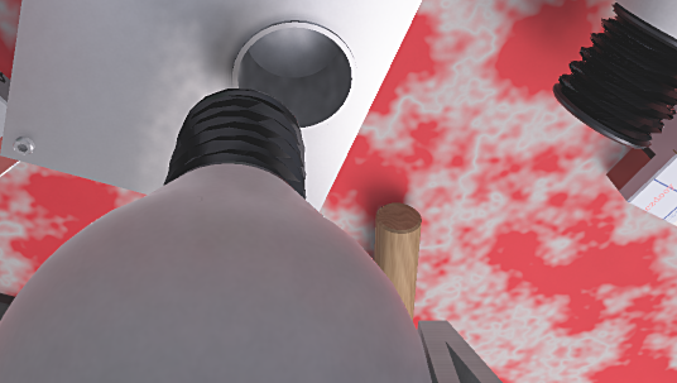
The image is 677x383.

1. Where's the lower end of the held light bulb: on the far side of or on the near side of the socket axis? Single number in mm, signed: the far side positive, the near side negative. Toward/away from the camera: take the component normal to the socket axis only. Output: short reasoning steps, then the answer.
Leading end at [242, 139], socket at [294, 80]
Gap along the axis ≈ 19.0 mm
Pushed straight in, it lands at [247, 93]
Its miss has a component of 15.8 px to the far side
Scale that way ≈ 3.73 px/mm
Offset = 15.8 / 3.73 = 4.2 mm
Answer: 4.2

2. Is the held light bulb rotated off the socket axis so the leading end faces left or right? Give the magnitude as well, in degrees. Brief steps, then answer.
Leading end at [242, 139]
50 mm back along its center line: [216, 352]
If it were straight, that would be at [217, 353]
The difference has a component of 0.1 px left
At about 7.59 px/mm, that's 0.1 / 7.59 = 0.0 mm
Its back end leans asin(0.0 / 50) = 0° that way
Answer: 0 degrees

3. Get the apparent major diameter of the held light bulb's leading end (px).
113

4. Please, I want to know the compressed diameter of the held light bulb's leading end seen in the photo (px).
94

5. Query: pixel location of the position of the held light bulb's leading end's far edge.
[241, 184]

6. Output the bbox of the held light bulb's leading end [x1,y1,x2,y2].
[185, 89, 298, 184]

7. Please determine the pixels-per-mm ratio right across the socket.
4.3

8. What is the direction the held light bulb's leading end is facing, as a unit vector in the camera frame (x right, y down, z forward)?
[0.00, -0.47, 0.88]

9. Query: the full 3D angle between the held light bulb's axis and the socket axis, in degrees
0
